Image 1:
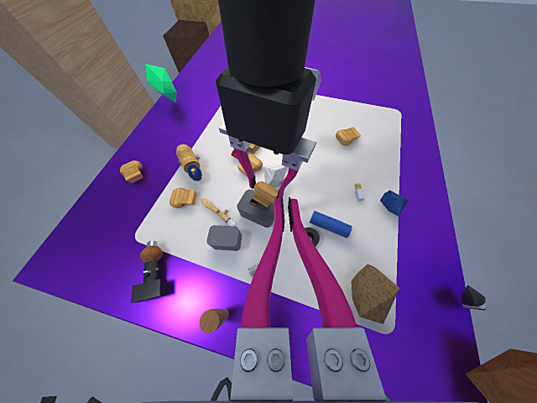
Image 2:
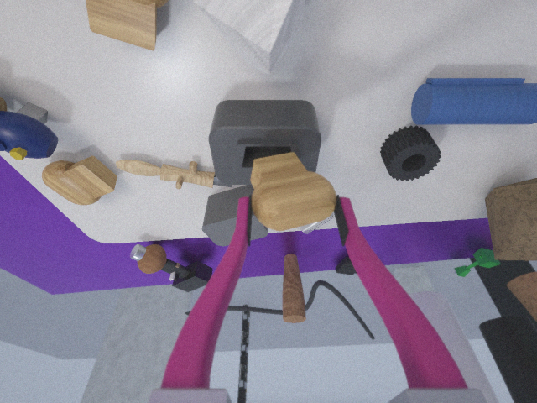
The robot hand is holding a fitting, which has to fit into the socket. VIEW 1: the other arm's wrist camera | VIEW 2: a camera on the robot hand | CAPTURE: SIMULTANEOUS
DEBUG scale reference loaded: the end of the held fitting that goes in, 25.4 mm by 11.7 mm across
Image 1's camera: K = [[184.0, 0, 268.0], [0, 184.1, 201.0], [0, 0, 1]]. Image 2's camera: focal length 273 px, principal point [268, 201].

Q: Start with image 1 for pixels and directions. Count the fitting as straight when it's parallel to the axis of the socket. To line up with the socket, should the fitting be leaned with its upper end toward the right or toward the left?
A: Its upper end should be leaned toward the left.

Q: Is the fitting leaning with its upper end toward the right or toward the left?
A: Its upper end is leaning toward the right.

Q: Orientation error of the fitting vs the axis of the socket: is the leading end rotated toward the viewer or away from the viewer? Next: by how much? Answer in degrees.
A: 6° away

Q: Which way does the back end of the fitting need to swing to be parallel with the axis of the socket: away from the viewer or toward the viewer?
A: away

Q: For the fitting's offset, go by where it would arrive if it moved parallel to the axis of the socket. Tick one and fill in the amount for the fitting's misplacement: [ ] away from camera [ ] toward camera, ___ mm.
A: Toward camera, 1.4 mm

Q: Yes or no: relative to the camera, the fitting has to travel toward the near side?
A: No

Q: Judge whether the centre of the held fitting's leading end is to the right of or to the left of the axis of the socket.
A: right

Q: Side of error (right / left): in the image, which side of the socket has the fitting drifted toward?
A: Right

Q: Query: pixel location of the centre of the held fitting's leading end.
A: [261, 200]

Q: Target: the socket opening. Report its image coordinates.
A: [259, 201]

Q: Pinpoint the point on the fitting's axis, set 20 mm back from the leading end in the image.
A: [265, 194]

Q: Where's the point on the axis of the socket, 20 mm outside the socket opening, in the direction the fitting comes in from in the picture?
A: [258, 195]

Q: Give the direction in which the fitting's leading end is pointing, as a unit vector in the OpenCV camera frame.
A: [-0.29, 0.38, 0.88]

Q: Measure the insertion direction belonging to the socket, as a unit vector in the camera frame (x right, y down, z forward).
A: [0.03, 0.45, 0.89]

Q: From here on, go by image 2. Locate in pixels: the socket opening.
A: [268, 157]

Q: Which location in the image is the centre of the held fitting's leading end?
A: [273, 165]

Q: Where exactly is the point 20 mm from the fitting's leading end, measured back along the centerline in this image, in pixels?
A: [288, 189]

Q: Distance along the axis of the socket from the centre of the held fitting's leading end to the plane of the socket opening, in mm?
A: 6.1 mm

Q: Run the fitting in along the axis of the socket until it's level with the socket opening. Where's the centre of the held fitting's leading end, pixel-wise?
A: [273, 157]

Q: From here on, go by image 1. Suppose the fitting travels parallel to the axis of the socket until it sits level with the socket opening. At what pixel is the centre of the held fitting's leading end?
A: [261, 202]

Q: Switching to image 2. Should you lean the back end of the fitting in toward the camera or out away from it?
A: away
